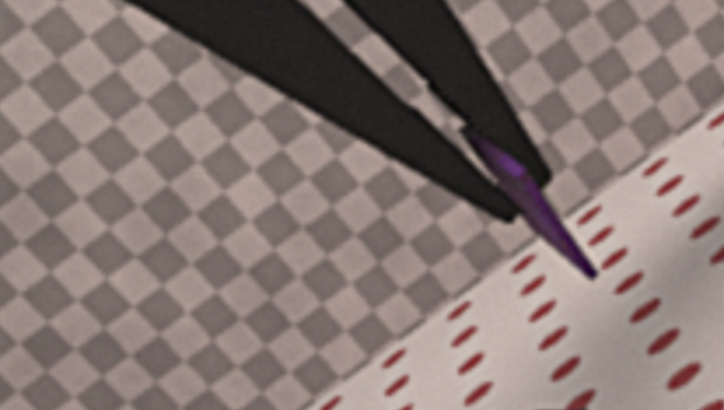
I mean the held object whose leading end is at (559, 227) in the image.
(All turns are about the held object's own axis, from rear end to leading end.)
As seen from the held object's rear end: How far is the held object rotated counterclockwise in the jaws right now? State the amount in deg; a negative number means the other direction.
9
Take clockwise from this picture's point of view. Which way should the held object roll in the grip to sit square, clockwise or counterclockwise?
Counterclockwise
